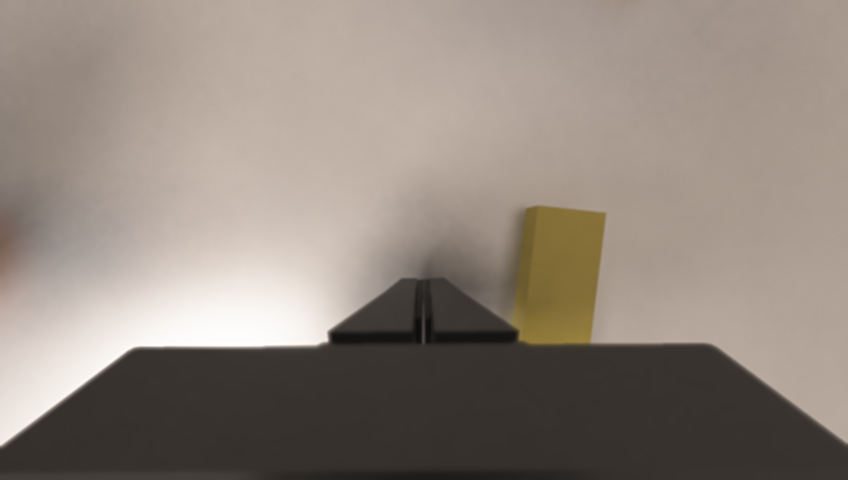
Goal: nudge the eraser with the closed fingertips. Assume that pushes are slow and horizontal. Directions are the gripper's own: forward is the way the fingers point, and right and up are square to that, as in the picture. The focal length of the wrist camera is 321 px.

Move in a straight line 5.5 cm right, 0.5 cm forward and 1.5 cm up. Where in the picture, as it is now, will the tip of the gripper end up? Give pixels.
(577, 246)

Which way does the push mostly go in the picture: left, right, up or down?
right

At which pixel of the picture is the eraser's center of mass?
(554, 290)

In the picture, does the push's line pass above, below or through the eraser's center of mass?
Above it

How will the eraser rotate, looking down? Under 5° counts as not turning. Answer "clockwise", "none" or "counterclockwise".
clockwise

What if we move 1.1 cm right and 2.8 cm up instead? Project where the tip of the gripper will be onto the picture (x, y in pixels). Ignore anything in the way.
(454, 214)
